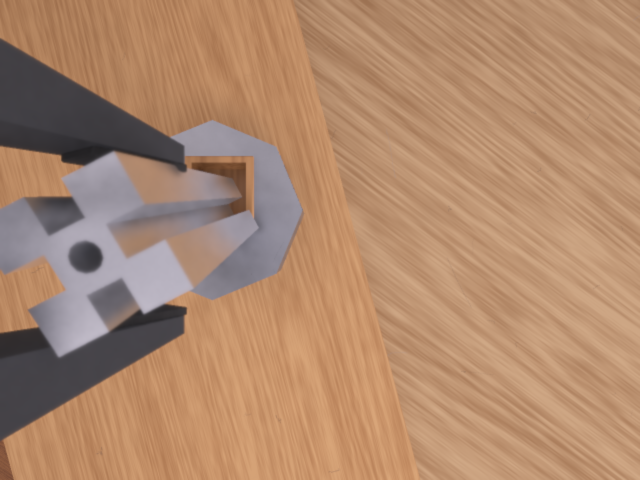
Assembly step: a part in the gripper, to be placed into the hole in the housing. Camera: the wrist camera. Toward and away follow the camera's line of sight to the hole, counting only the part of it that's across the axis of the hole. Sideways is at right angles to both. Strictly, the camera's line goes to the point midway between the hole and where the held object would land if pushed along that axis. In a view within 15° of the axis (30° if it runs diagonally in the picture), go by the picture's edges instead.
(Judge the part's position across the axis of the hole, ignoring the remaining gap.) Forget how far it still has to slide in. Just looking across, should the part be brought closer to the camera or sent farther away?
farther away
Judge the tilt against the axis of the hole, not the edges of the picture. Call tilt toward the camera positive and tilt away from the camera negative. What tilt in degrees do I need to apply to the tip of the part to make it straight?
+6°
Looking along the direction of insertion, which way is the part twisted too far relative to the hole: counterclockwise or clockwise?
counterclockwise
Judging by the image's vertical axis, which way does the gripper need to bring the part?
Up
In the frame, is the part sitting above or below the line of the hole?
Below
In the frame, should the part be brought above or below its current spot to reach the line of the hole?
Above
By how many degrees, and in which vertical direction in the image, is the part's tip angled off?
5° up
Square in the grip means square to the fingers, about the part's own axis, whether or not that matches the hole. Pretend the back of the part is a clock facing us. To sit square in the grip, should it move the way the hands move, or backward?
It should move the way the hands move, 27°.
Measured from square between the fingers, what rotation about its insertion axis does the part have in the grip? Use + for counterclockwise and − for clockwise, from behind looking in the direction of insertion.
27°
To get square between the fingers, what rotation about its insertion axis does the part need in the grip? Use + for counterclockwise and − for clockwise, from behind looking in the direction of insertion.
-27°
